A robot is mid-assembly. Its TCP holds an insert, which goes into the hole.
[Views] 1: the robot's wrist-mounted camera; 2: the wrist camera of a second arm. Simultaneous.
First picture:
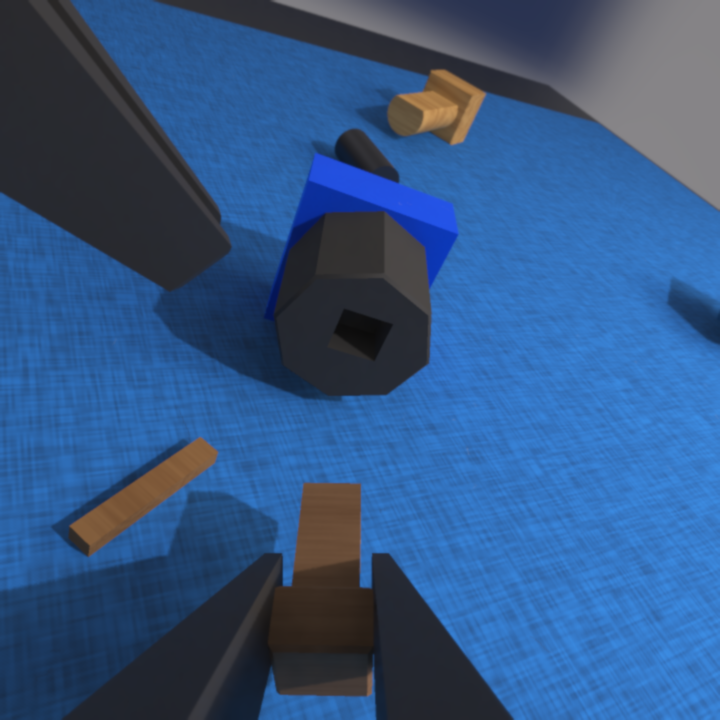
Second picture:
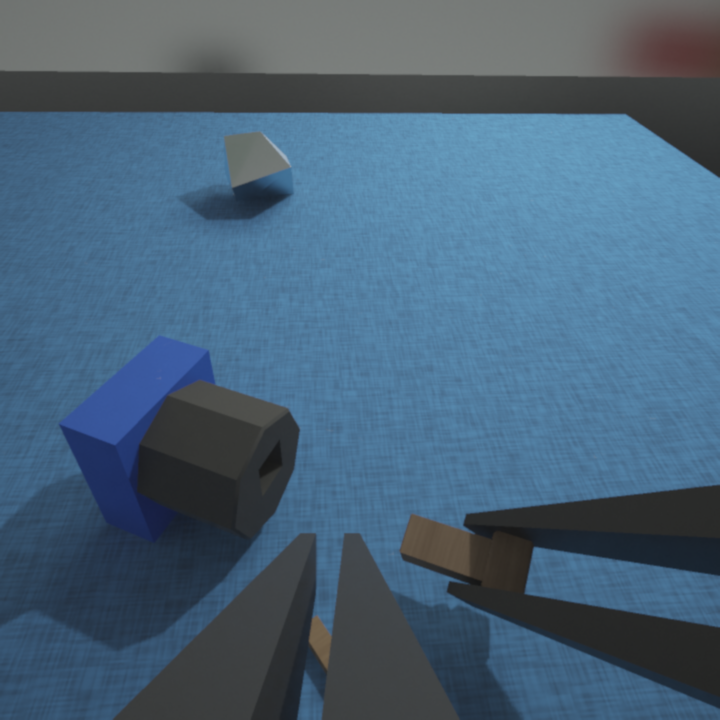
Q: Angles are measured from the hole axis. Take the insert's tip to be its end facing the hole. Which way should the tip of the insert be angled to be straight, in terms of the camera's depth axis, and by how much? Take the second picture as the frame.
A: Toward the camera, 2°
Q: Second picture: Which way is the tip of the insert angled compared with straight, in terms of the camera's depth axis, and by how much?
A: Away from the camera, 2°
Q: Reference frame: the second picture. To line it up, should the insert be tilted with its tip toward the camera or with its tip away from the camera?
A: Tilt it 2° with its tip toward the camera.
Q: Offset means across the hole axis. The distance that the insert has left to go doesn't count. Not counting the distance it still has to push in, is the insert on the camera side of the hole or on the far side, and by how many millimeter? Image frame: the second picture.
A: On the far side, 9 mm.
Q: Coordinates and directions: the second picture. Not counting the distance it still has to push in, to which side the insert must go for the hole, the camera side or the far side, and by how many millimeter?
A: To the camera side, 9 mm.
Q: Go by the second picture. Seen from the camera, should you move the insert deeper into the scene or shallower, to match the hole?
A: Shallower
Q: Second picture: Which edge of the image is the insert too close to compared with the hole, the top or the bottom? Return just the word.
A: bottom
